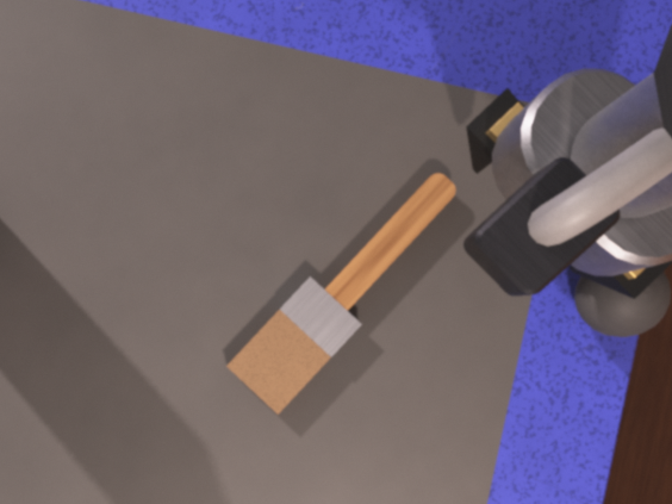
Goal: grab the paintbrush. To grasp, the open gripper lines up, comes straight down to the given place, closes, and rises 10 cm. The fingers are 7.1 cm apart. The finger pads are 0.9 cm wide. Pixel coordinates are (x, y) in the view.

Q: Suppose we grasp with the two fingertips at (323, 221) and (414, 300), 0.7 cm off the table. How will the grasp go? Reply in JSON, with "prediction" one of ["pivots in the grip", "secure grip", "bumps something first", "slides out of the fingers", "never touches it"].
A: {"prediction": "secure grip"}
